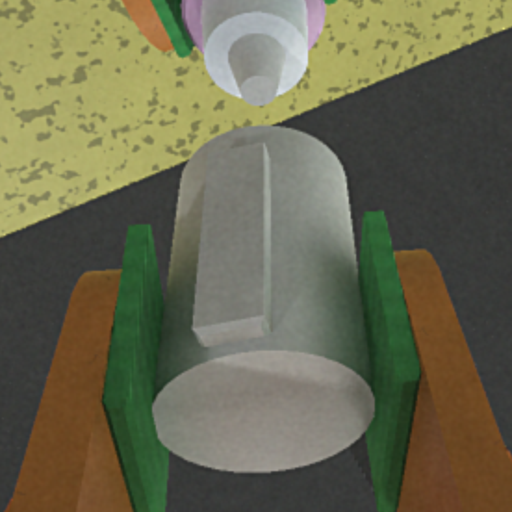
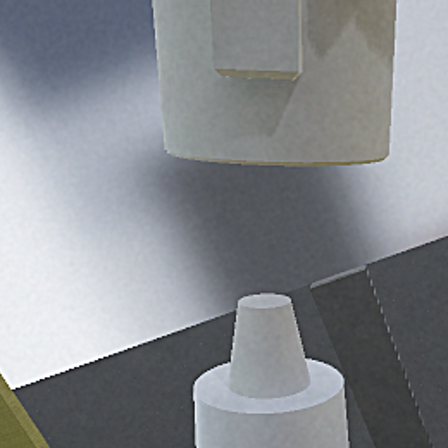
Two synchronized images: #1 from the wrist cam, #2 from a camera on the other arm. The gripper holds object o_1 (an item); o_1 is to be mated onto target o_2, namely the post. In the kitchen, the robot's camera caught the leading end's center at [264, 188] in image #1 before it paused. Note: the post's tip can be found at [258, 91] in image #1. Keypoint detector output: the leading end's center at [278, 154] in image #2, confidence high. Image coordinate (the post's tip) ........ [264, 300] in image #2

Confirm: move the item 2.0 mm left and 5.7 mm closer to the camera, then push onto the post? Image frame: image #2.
Yes. It's already straight, so go ahead.
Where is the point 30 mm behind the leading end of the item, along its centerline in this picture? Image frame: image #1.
[265, 416]
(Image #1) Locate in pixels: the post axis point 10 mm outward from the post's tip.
[261, 140]
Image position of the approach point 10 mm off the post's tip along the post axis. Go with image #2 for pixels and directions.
[257, 183]
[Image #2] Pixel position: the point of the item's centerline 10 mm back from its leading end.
[276, 26]
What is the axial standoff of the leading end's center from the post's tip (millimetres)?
11.8 mm
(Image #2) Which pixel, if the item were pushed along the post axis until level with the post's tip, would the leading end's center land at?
[285, 284]
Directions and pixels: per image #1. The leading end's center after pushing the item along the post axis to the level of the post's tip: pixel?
[261, 128]
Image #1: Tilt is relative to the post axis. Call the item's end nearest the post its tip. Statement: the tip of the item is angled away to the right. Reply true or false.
true
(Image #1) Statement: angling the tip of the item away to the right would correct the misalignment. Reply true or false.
false
